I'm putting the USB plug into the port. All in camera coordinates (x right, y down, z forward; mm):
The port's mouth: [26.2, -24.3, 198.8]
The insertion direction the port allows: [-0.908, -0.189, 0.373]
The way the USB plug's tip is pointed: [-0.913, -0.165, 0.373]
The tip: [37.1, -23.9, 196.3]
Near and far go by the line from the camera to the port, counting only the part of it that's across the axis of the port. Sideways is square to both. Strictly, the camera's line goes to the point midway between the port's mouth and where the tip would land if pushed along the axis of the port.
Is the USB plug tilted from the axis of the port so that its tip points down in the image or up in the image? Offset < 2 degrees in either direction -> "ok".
ok
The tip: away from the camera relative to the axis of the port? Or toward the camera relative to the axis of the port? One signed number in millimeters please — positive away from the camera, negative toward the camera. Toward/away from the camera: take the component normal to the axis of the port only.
2.0
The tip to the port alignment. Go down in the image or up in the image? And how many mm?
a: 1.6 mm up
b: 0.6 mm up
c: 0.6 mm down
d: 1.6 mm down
d
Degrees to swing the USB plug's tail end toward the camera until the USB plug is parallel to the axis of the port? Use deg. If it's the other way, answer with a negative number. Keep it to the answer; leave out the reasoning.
0.2
